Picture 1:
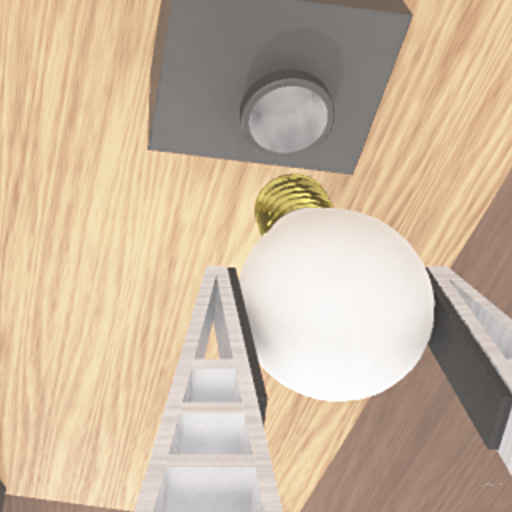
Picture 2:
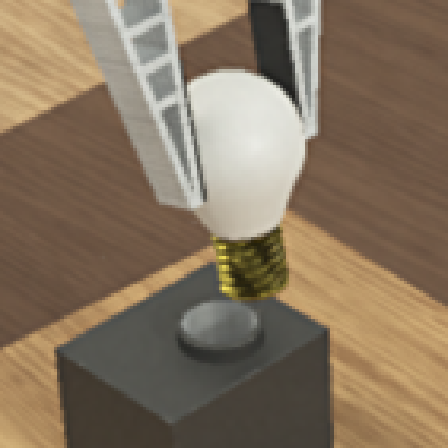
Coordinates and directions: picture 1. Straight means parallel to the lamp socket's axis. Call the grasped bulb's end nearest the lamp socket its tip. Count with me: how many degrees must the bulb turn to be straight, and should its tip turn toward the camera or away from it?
9 degrees, toward the camera.
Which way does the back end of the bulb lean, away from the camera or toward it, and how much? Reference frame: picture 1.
Toward the camera, 9 degrees.
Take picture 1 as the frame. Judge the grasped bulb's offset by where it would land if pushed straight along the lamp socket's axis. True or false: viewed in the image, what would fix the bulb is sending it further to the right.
True
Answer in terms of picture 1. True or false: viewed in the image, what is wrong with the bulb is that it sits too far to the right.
False
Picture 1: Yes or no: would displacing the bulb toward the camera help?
Yes
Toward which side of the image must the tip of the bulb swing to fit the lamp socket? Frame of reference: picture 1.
Right
